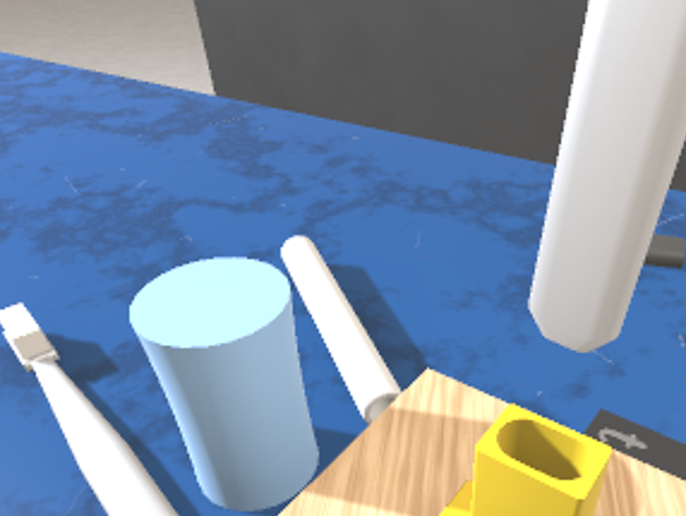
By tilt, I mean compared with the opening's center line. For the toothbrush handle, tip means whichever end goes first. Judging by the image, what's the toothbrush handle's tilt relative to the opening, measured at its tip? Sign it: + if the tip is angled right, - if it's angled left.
-4°

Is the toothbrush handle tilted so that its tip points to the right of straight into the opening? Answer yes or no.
no

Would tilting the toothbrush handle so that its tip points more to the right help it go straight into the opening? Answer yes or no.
yes

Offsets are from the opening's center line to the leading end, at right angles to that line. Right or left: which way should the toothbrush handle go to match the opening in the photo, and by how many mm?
Left, 0.7 mm

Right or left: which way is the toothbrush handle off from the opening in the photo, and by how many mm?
Right, 0.7 mm

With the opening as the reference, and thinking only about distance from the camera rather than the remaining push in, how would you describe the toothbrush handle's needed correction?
Closer to the camera
